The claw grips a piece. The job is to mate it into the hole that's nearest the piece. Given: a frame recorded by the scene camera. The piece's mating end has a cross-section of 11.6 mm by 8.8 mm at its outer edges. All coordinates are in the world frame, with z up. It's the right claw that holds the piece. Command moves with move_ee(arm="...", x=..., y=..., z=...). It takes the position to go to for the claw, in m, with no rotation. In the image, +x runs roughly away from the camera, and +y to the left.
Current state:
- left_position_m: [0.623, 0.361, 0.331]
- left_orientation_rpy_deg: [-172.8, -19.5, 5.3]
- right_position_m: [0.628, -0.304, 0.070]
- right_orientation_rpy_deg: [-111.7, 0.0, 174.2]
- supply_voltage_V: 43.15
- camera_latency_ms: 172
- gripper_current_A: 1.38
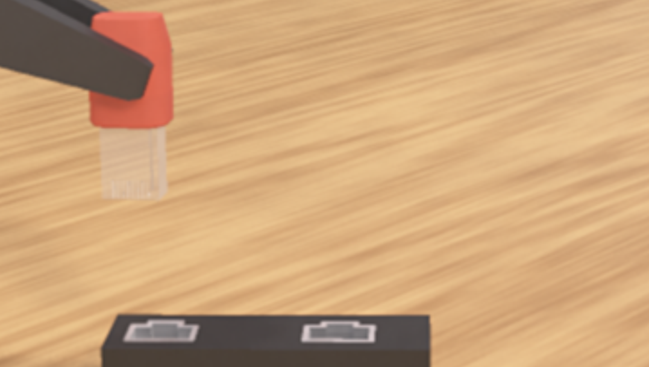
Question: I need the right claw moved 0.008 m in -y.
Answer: move_ee(arm="right", x=0.628, y=-0.312, z=0.070)
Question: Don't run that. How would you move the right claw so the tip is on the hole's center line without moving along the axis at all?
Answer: move_ee(arm="right", x=0.628, y=-0.308, z=0.070)
